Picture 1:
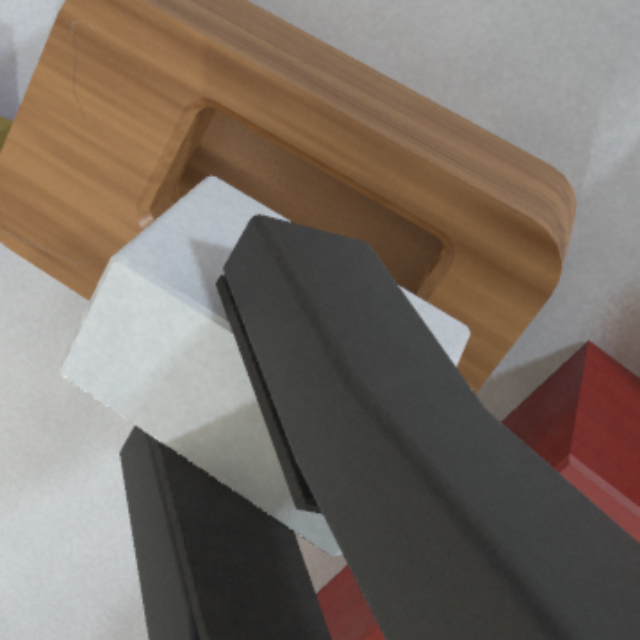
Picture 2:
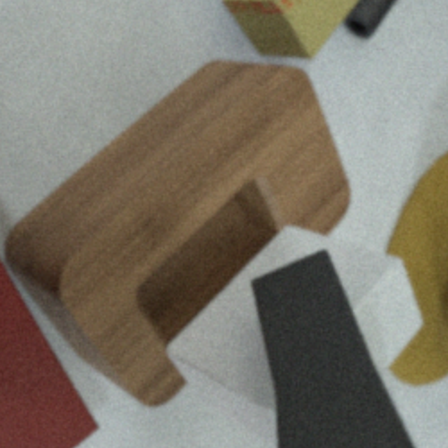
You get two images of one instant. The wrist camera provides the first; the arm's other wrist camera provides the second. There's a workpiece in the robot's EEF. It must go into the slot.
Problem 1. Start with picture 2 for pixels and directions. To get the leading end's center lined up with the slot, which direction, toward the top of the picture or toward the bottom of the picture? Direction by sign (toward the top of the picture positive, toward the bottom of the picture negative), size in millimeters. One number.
5.7
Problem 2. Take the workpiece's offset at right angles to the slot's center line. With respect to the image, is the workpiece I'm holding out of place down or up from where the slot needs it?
down
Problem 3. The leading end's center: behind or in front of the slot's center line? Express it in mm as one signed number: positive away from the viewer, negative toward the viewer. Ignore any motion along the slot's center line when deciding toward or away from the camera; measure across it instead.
-2.9
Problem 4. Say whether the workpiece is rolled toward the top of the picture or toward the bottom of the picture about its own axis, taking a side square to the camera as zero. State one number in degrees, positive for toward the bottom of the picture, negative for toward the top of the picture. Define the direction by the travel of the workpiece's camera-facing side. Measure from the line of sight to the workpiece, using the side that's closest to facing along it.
-27
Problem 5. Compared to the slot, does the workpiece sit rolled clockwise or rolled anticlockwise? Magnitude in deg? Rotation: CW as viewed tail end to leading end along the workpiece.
0 degrees
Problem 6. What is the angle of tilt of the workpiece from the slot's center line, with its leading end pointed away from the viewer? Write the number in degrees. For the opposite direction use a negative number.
2
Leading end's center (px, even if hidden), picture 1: (303, 302)
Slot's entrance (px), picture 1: (285, 232)
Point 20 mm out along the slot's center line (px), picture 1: (229, 292)
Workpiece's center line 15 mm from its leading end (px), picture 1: (257, 363)
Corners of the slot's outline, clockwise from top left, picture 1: (198, 104), (448, 248), (371, 359), (141, 217)
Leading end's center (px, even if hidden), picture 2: (245, 313)
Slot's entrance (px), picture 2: (218, 265)
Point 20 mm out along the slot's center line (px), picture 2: (298, 299)
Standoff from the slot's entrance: 13.5 mm
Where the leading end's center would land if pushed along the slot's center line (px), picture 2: (195, 289)
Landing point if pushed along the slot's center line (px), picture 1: (335, 260)
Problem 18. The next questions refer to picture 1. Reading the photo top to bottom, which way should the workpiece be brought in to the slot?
Toward the top
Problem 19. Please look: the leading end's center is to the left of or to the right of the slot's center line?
Right
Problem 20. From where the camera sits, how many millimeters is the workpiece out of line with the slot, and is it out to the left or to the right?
5.9 mm, to the right
